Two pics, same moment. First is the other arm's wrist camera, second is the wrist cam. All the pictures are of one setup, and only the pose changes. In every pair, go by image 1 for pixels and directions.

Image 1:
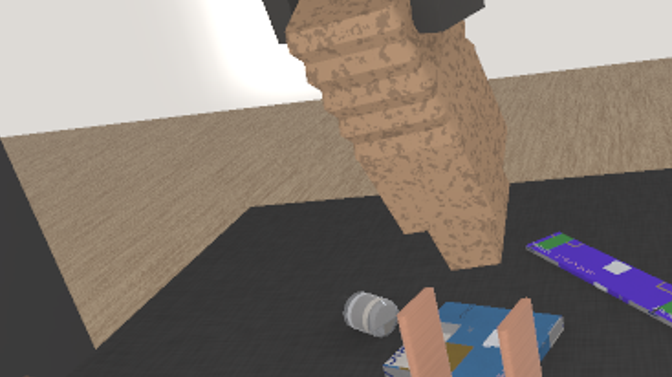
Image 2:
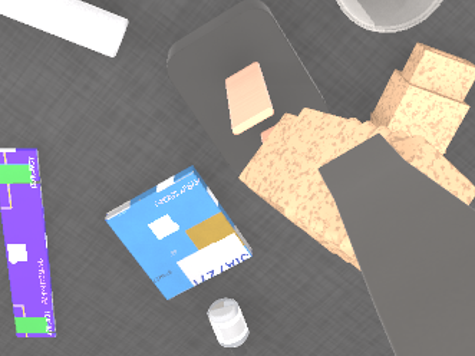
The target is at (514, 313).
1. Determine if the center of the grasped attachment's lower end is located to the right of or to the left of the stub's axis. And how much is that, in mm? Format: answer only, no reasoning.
Left, 5.7 mm

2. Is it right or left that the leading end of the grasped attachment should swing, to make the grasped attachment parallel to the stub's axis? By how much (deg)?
Left, 12 deg

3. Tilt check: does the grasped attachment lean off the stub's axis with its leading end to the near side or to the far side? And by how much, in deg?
Far side, 21 deg

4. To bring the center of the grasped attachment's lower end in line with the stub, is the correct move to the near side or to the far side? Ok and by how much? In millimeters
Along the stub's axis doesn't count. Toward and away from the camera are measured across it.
Far side, 2.2 mm
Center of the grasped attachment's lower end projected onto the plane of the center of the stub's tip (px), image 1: (497, 320)

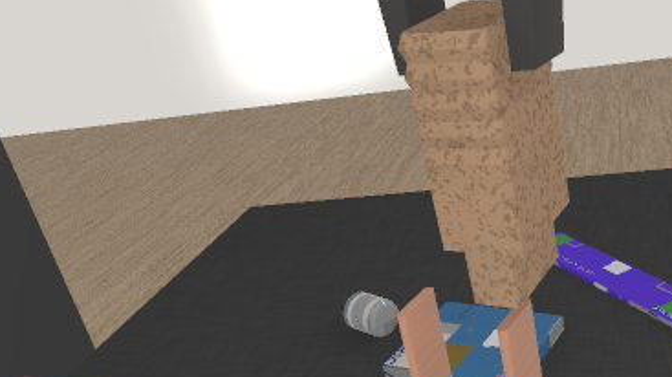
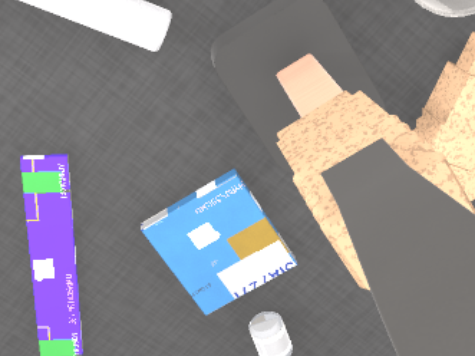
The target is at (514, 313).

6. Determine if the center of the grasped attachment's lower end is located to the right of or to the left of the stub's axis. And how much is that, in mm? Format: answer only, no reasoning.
Right, 3.0 mm

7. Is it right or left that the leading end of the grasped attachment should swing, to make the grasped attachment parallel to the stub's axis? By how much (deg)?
Left, 1 deg

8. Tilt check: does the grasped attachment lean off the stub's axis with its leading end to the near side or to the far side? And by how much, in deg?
Far side, 3 deg

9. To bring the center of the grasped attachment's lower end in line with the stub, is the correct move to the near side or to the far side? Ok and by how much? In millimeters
Near side, 5.1 mm
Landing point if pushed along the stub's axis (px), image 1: (522, 304)

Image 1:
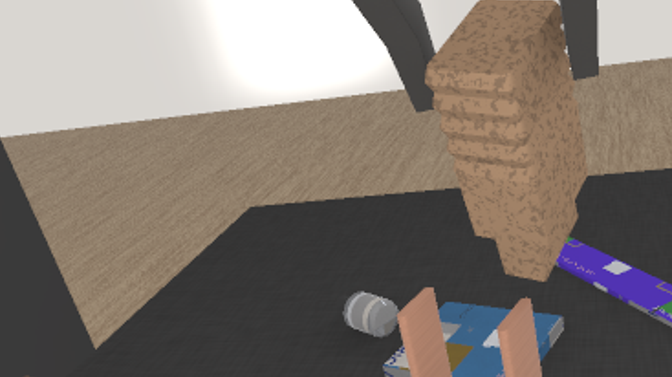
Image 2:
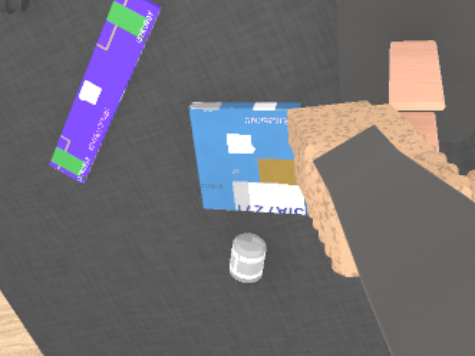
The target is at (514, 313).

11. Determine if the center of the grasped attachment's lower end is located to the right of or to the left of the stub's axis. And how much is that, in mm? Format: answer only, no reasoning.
Right, 12.8 mm

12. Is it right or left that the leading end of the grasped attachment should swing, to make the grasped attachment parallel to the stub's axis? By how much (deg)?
Left, 4 deg

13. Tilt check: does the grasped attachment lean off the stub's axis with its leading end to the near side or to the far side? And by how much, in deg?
Far side, 20 deg

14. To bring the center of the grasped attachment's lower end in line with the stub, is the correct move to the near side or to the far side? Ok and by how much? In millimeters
Near side, 31.2 mm
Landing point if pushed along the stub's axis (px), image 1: (545, 265)

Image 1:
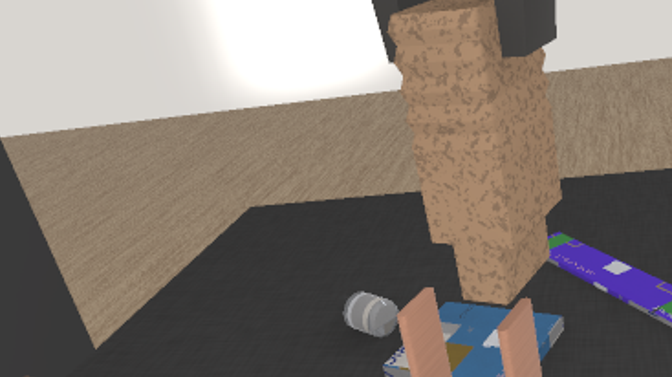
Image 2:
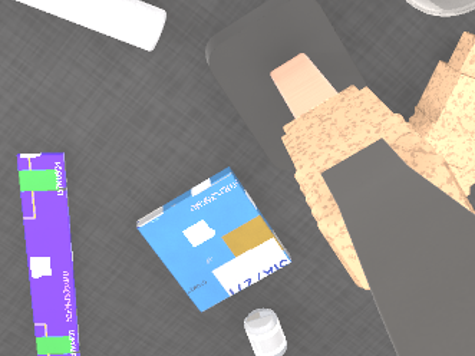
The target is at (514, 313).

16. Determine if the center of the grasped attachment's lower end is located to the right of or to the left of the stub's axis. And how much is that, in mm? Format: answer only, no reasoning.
0.0 mm

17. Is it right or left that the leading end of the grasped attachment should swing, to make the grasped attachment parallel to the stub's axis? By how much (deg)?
0 deg

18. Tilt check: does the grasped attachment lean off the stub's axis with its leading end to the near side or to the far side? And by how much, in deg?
0 deg

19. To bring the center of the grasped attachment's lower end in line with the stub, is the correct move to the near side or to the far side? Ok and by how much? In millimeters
0.0 mm
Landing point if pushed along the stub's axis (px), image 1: (514, 313)

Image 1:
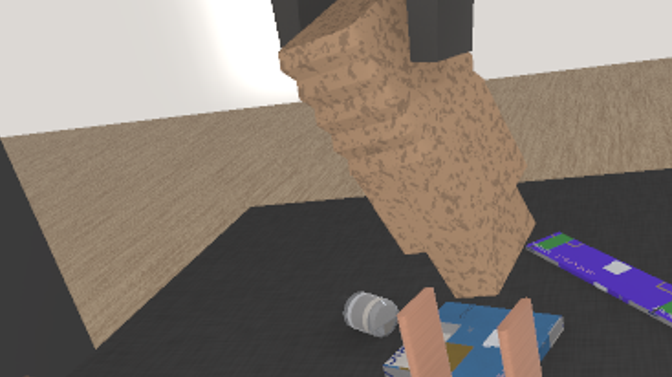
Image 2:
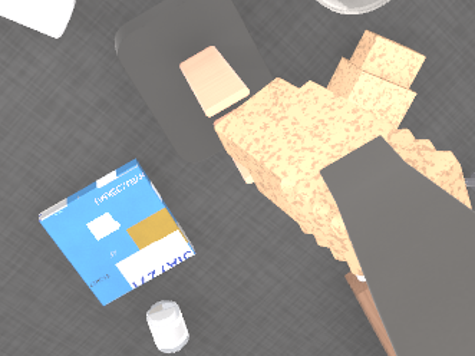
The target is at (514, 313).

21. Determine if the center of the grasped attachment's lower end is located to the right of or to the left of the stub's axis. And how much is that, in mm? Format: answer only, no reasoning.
Left, 2.7 mm

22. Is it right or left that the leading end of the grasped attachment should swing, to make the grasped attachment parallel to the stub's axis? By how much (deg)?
Left, 18 deg

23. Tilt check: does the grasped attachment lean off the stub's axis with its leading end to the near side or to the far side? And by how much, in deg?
Far side, 7 deg

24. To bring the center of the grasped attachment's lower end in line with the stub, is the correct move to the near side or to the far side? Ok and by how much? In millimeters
Far side, 4.8 mm
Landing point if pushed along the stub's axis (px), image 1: (507, 322)
